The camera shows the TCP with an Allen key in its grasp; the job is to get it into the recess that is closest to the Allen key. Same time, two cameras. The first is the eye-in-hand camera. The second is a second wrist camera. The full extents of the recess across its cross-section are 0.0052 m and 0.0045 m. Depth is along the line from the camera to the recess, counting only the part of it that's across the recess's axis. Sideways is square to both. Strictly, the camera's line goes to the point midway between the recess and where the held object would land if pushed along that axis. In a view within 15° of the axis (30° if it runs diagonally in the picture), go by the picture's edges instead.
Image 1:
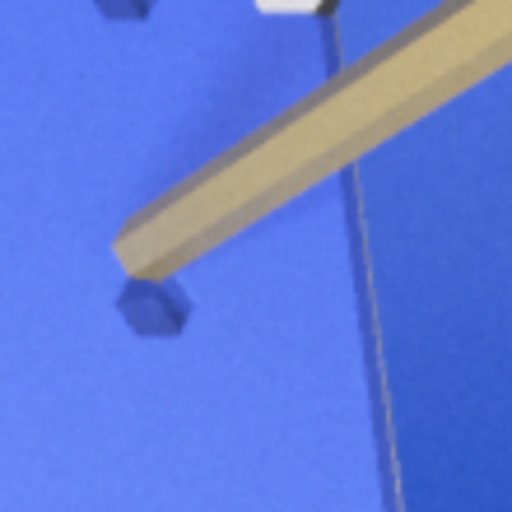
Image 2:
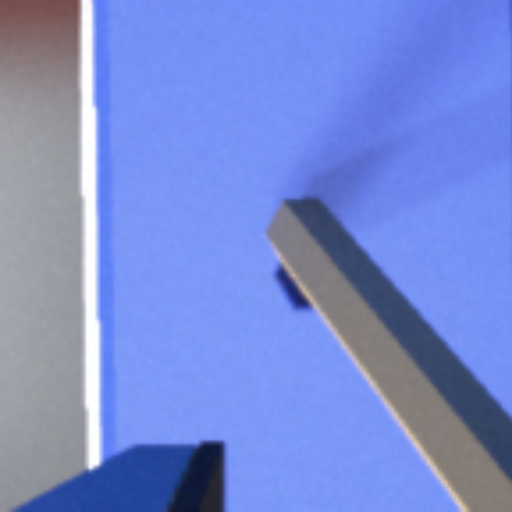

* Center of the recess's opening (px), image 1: (156, 302)
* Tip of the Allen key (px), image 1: (140, 252)
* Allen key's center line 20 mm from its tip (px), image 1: (309, 141)
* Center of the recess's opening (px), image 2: (314, 274)
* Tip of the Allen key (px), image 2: (298, 228)
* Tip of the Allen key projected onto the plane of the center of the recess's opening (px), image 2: (300, 224)
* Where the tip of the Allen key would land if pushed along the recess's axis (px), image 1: (138, 256)

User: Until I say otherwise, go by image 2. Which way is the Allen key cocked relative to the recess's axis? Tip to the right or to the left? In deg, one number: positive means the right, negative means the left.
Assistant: -19

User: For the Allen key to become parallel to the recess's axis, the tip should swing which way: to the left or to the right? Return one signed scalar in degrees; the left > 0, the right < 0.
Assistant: -19

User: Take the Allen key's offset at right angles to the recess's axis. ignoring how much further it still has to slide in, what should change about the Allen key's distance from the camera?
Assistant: make it farther

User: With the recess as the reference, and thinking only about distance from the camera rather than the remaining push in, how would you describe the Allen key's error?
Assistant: Closer to the camera than the target

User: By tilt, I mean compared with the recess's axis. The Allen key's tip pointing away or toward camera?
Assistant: away

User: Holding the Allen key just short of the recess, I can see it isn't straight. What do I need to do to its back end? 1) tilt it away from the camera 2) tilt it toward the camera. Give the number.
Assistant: 1

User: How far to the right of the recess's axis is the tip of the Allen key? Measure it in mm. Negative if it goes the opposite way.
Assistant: -2

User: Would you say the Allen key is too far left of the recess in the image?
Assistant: Yes
